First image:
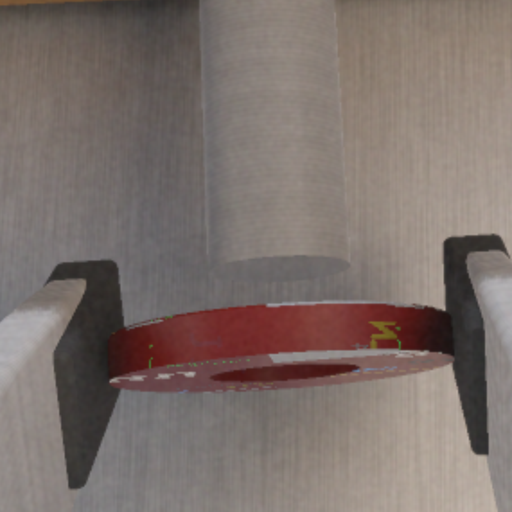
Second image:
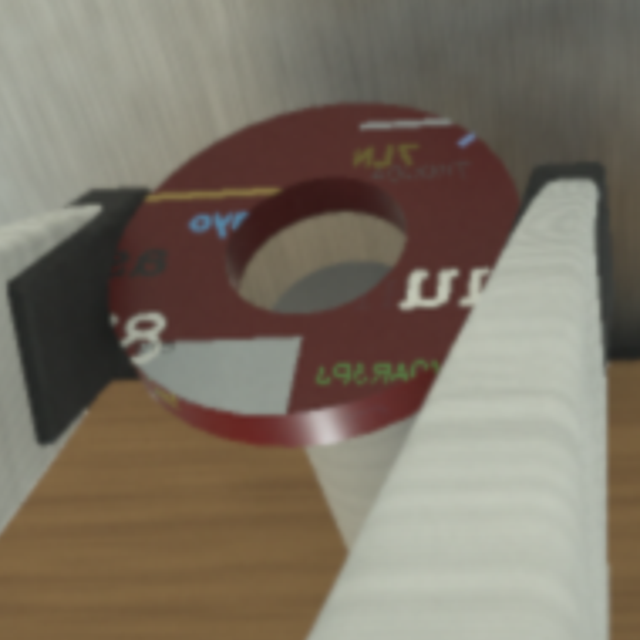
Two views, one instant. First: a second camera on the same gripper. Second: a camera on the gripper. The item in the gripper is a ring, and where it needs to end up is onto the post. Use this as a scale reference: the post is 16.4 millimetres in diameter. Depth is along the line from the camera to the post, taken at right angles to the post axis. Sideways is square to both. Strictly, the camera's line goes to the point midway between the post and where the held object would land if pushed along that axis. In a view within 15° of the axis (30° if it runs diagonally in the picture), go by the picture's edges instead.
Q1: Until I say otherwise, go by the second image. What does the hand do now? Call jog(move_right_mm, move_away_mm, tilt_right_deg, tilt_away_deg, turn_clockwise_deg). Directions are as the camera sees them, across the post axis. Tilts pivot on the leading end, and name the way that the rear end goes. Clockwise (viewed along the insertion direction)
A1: jog(0.1, 0.0, 0, 0, 0)
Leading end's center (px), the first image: [283, 328]
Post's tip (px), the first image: [279, 269]
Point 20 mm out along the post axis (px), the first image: [287, 445]
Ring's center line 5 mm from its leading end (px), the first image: [285, 372]
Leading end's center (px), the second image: [327, 277]
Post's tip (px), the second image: [344, 322]
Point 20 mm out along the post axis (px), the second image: [295, 180]
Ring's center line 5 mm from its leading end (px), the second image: [315, 242]
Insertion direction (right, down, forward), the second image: [0.11, 0.70, 0.71]
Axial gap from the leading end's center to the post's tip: 6.9 mm
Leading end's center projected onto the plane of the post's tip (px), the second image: [343, 323]
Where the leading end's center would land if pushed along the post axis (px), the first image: [280, 269]
